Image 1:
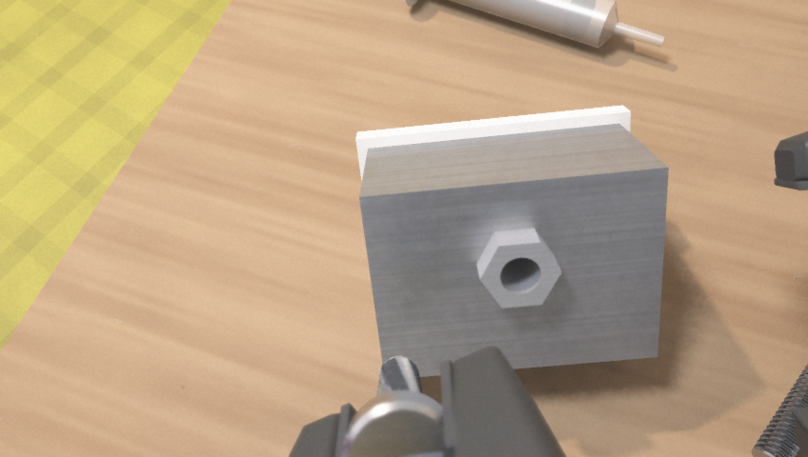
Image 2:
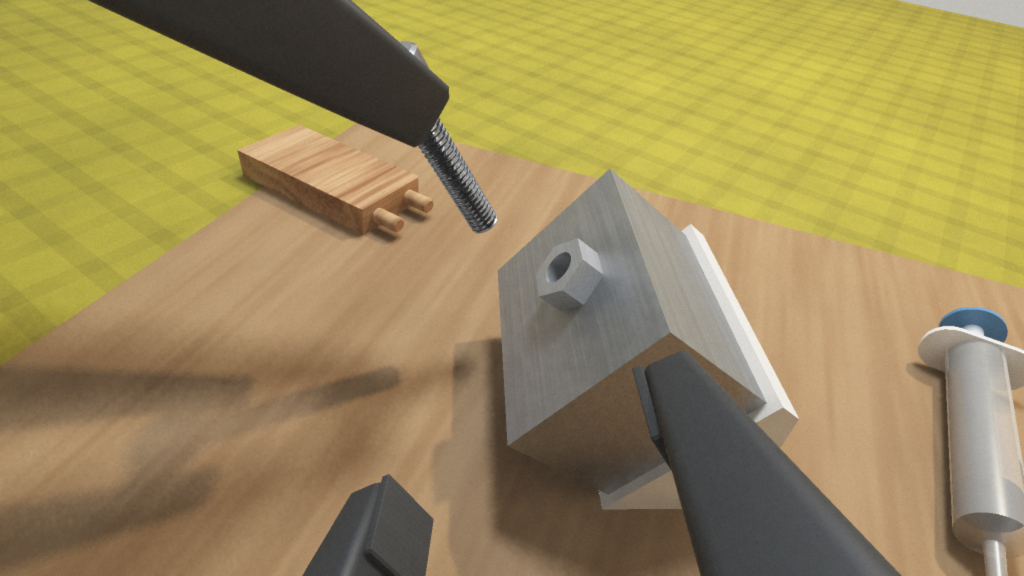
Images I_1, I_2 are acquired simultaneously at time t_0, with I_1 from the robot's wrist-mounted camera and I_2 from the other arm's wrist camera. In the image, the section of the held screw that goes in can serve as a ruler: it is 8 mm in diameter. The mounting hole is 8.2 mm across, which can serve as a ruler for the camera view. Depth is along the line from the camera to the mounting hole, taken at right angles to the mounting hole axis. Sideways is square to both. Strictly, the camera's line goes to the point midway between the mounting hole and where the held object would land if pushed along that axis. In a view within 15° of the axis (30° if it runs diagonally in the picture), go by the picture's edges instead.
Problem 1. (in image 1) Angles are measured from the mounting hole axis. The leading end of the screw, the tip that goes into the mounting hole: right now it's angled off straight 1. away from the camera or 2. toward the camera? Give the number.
1

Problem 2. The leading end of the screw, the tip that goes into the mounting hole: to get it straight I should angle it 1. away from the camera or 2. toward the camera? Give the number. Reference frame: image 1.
2

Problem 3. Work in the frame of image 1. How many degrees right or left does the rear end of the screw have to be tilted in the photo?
5° left.

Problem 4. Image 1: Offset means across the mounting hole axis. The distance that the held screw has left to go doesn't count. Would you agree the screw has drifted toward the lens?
No

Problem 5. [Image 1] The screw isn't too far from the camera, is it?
Yes, it is.

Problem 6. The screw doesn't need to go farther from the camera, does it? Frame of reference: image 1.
No, it doesn't.

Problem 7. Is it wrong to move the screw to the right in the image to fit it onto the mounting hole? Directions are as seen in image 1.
No

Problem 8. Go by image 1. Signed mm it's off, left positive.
27 mm
